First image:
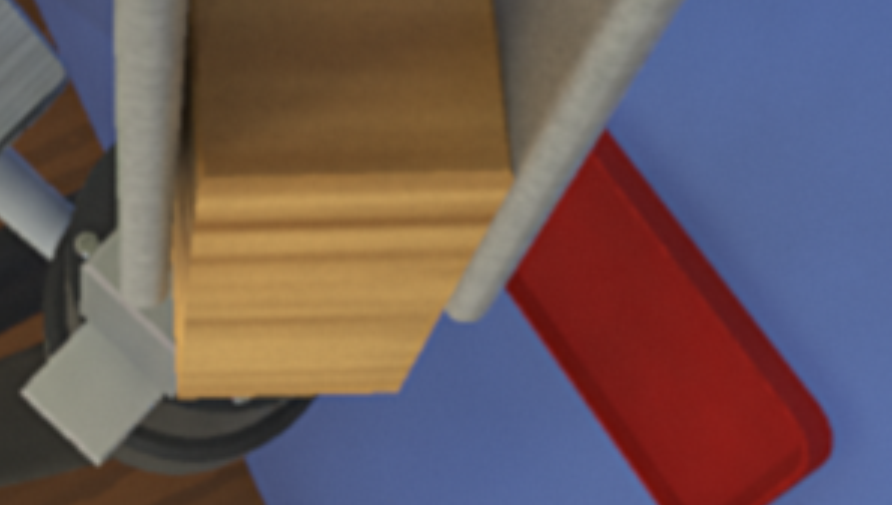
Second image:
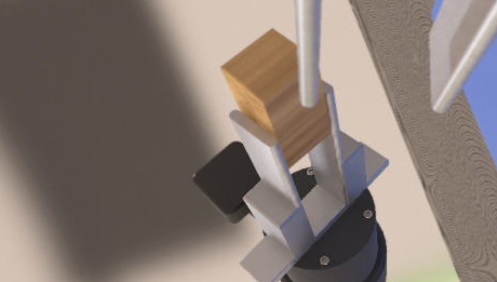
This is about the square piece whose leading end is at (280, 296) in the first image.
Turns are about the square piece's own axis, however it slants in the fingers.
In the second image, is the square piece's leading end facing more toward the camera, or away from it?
Toward

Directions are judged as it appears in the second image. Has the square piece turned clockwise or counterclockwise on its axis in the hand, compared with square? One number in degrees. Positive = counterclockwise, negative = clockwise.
-4.1

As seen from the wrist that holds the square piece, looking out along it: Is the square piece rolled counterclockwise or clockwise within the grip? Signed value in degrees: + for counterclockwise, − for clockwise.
4.1

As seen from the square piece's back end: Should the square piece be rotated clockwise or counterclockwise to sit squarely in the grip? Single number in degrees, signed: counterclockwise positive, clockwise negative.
-4.1

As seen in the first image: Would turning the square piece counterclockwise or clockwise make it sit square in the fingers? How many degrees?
4.1 degrees clockwise
